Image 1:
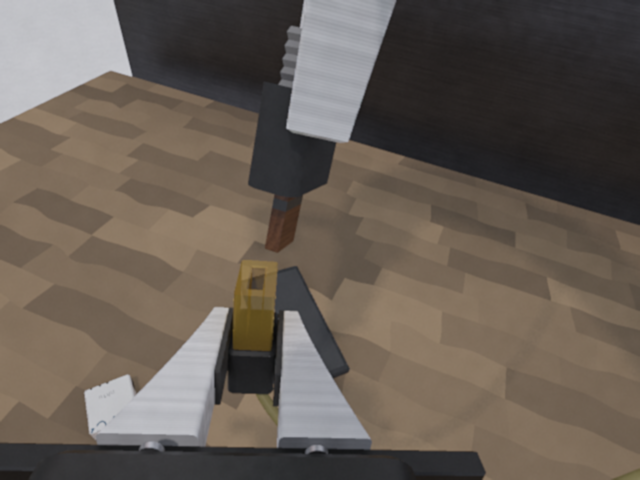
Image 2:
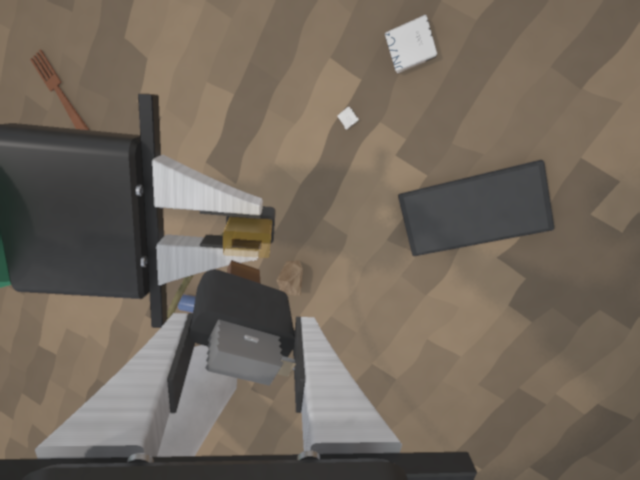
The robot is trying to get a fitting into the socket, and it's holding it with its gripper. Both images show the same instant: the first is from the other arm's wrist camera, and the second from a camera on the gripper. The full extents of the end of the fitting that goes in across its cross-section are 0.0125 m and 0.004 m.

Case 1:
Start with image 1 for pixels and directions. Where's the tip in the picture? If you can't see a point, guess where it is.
(279, 245)

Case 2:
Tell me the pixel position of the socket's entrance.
(257, 277)

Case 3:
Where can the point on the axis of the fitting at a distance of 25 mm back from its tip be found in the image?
(296, 160)

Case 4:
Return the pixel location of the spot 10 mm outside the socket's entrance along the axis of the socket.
(258, 247)

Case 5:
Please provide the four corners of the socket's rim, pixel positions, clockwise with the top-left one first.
(252, 266), (265, 266), (263, 289), (248, 288)

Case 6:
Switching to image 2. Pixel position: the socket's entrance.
(246, 244)

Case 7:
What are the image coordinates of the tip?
(243, 268)

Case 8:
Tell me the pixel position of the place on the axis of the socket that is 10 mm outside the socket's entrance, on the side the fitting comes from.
(244, 253)

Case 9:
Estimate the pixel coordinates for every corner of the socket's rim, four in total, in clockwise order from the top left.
(231, 239), (261, 241), (261, 250), (231, 248)

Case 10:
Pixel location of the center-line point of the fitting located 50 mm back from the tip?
(245, 355)

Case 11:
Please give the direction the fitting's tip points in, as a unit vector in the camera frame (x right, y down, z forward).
[-0.18, -0.46, 0.87]

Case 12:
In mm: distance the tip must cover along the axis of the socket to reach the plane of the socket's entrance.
11.4 mm

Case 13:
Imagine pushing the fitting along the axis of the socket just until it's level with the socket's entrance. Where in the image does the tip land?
(246, 257)

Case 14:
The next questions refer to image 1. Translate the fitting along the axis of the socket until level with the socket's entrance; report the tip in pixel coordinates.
(277, 278)

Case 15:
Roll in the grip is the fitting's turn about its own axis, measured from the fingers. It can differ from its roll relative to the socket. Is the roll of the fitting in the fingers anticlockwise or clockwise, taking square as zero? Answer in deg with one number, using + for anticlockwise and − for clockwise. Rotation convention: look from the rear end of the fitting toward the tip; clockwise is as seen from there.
-22

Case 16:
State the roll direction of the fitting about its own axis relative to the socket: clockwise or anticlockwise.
clockwise

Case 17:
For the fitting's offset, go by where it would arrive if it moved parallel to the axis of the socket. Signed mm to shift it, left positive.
6.0 mm

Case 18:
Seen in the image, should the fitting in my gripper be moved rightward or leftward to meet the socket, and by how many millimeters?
Leftward, 6.0 mm

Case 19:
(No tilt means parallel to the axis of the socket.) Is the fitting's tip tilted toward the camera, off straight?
Yes.

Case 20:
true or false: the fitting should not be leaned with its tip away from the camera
false

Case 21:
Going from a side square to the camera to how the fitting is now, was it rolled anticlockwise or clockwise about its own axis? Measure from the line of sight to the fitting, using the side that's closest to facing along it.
clockwise
